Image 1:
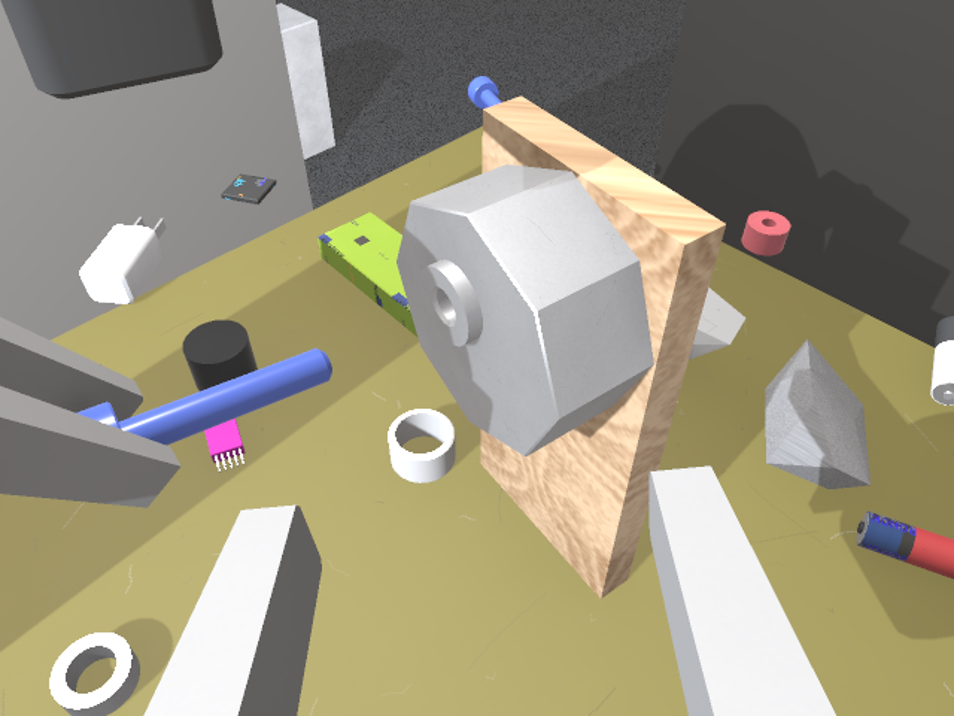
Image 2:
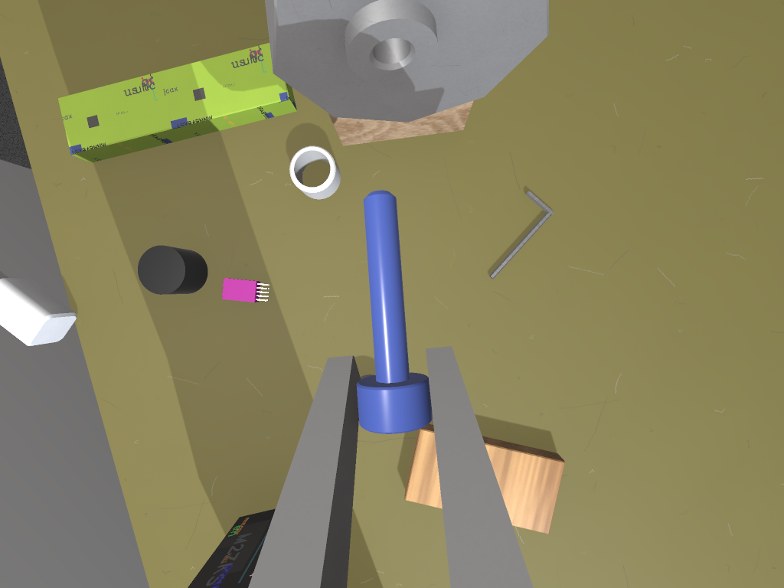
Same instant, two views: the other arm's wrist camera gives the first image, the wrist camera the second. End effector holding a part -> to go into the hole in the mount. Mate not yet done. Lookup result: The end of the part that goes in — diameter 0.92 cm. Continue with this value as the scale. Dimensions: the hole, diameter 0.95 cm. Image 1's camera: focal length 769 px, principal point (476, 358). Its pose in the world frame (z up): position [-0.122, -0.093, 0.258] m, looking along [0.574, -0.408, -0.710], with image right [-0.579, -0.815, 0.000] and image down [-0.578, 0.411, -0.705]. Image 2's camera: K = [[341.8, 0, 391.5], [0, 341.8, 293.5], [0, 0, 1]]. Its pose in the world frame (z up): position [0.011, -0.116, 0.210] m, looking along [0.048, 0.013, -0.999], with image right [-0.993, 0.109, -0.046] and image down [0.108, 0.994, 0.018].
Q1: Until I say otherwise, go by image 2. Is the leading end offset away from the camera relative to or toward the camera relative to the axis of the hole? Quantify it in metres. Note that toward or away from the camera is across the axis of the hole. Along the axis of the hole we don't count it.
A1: away, 0.0087 m

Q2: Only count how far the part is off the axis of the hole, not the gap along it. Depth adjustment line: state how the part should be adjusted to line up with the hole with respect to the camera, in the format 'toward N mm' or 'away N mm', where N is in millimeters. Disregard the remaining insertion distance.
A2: toward 8.7 mm

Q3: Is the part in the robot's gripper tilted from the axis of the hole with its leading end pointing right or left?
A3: right

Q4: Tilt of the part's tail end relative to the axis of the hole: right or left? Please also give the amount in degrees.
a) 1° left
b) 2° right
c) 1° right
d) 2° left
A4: d

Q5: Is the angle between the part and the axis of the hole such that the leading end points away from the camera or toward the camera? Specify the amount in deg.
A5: away, 3°

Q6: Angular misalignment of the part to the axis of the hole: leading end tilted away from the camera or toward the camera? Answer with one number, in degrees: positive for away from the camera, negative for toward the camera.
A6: 3
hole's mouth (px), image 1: (443, 306)
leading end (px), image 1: (327, 362)
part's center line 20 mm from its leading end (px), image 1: (254, 391)
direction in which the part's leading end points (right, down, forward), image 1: [0.83, -0.35, 0.43]
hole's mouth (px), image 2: (392, 55)
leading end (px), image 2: (379, 194)
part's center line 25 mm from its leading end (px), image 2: (385, 283)
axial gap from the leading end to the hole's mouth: 0.0318 m
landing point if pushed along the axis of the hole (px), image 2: (367, 80)
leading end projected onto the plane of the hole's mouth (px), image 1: (429, 315)

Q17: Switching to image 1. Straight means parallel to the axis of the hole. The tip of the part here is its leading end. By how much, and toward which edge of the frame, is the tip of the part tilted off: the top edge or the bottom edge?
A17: 4° toward the bottom edge

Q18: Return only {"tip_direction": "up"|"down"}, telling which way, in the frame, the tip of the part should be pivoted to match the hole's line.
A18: {"tip_direction": "up"}
